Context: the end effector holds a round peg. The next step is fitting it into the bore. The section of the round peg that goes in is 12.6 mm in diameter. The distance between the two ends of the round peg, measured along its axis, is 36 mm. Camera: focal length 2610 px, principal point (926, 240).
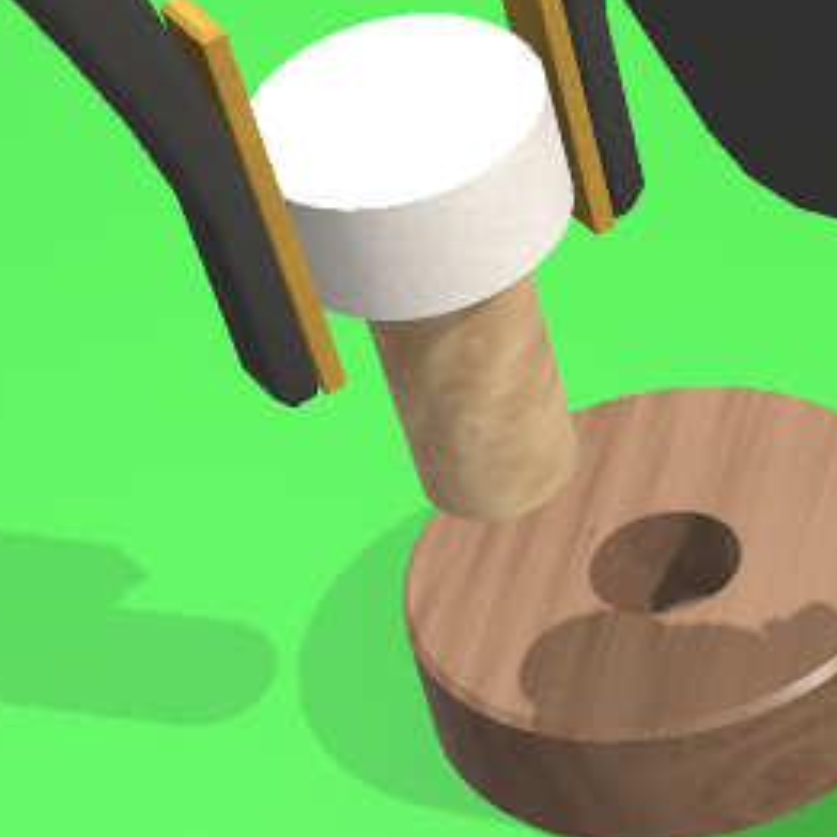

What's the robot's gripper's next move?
Tilt the round peg's back end 6° away from the camera, pivoting on its tip. Shift the round peg 11.2 mm right and 6.2 mm away from the camera. Then slide it straight in.
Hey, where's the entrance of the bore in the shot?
(665, 561)
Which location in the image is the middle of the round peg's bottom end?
(499, 461)
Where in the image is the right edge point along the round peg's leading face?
(577, 441)
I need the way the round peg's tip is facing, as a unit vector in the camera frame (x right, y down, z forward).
[0.10, 0.75, 0.66]
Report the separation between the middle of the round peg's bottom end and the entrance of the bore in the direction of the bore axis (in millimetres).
19.2
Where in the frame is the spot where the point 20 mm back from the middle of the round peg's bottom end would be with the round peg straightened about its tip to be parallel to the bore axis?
(447, 253)
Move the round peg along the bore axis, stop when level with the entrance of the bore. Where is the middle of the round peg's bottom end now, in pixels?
(544, 641)
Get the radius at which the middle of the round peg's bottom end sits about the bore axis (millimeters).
12.8
